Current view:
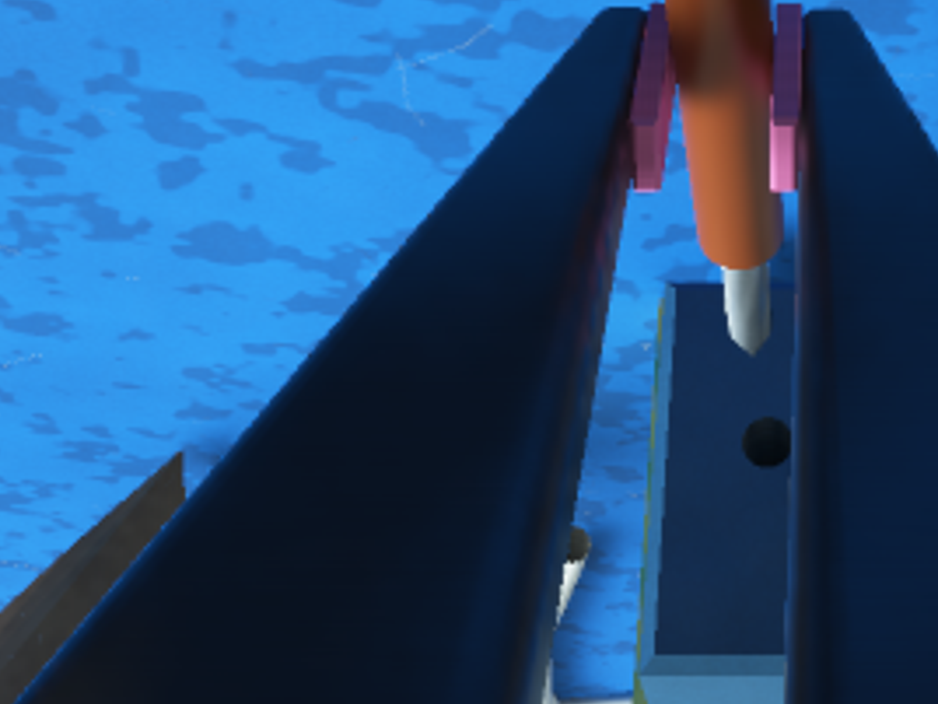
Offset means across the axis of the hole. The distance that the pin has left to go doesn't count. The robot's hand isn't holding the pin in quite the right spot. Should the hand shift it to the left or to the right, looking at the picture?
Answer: It should shift it to the right.
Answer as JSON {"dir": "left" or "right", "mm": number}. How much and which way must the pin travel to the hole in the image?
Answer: {"dir": "right", "mm": 1}
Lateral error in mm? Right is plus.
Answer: -1 mm
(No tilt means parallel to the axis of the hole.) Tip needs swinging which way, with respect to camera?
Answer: Away from the camera.
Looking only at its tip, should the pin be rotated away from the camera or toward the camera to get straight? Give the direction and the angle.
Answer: Away from the camera, 2.3°
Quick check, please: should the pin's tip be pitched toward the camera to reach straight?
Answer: No
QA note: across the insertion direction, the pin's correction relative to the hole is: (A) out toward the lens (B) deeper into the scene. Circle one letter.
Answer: A
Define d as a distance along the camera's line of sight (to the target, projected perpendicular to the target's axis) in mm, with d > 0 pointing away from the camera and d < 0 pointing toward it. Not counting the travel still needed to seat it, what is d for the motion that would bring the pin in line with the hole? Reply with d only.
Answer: -2
